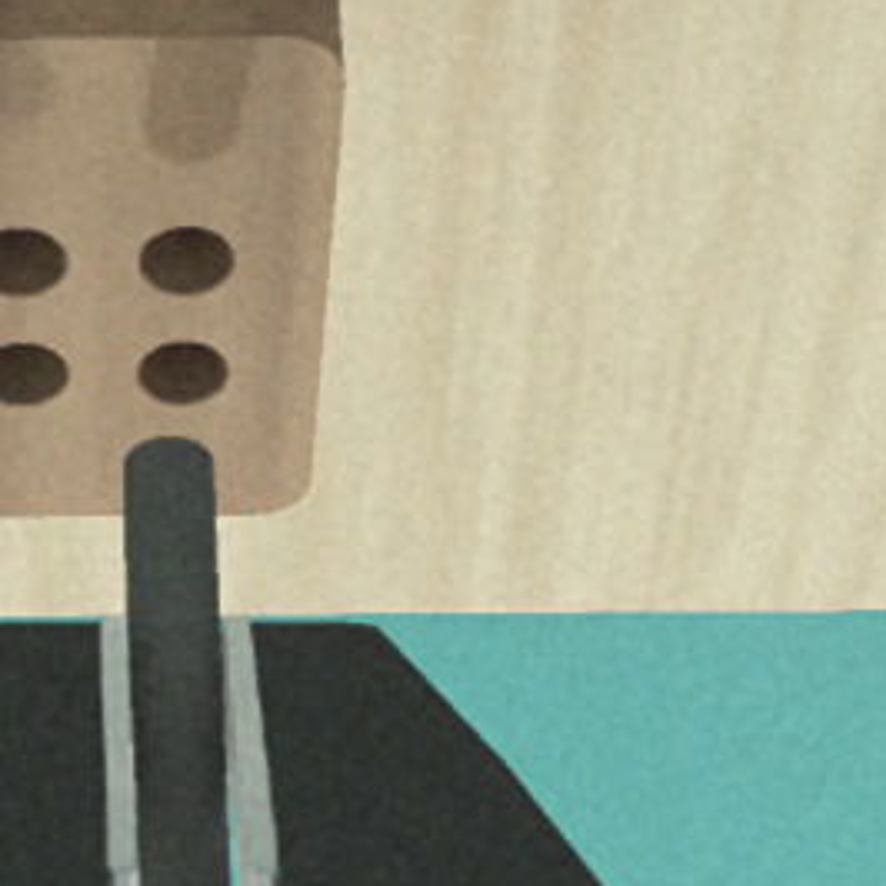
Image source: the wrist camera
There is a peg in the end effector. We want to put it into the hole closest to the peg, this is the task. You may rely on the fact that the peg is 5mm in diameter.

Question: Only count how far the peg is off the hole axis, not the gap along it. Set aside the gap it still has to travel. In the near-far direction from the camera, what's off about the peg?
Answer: It's too far from the camera.

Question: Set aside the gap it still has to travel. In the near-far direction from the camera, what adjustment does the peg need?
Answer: Move it nearer the camera.

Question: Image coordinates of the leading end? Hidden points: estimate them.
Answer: (168, 466)

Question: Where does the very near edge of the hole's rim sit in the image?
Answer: (185, 228)

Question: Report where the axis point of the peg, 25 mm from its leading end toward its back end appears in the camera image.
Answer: (179, 847)

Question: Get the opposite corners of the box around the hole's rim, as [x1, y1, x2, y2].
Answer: [139, 228, 233, 294]

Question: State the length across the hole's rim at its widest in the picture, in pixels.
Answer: 94 px

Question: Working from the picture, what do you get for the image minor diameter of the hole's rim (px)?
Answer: 66 px

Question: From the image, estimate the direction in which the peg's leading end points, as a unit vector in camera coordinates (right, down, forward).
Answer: [0.00, -0.82, 0.58]

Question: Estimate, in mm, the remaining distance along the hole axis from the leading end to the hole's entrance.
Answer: 13.4 mm

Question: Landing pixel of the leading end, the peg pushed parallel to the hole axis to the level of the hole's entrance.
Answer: (163, 286)

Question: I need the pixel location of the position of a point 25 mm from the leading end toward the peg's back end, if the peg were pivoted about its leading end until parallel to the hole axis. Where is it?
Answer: (179, 847)
